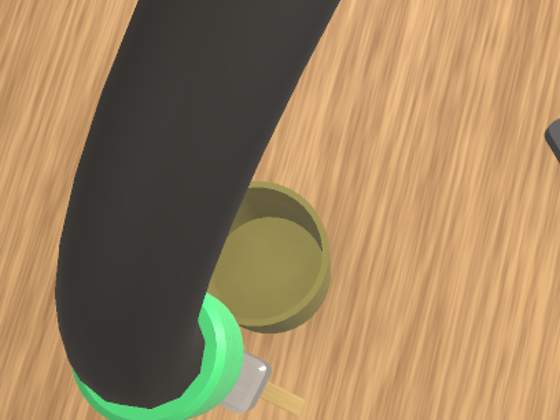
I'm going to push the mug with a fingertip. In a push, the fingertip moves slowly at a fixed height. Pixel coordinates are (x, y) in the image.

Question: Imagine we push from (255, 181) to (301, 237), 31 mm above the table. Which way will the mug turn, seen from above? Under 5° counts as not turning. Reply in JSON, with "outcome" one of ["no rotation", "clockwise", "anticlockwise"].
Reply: {"outcome": "clockwise"}
